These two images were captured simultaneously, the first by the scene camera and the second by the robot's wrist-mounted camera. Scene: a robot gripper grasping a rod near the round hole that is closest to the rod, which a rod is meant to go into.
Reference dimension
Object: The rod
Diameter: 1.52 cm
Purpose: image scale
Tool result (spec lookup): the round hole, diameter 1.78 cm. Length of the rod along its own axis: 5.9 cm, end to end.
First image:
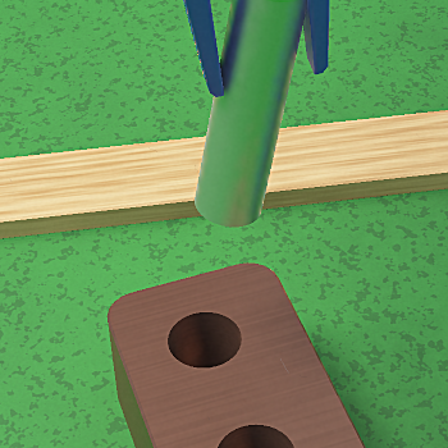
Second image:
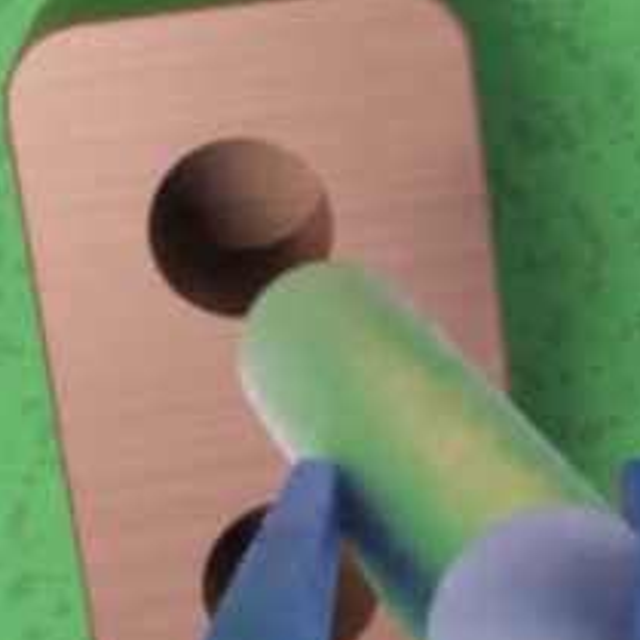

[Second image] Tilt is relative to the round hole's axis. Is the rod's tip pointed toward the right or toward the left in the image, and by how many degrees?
Toward the left, 11°
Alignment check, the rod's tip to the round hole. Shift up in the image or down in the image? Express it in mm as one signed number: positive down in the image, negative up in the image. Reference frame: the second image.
0
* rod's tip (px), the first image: [228, 204]
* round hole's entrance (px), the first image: [204, 339]
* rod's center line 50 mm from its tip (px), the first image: [266, 17]
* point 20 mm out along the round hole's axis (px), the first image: [200, 281]
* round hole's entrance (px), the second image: [240, 229]
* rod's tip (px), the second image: [330, 351]
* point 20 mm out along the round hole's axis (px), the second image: [239, 284]
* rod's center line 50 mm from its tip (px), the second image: [505, 571]
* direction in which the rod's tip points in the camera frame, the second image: [-0.29, -0.26, 0.92]
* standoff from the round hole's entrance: 42 mm
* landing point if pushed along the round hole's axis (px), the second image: [318, 224]
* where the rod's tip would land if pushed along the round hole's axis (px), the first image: [234, 333]
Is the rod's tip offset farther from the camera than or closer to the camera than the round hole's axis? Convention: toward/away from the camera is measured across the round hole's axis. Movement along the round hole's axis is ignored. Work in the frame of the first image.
farther
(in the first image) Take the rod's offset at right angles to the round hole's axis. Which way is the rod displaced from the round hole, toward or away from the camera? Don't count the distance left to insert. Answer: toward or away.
away
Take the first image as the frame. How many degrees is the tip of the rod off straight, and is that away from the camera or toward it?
2°, toward the camera
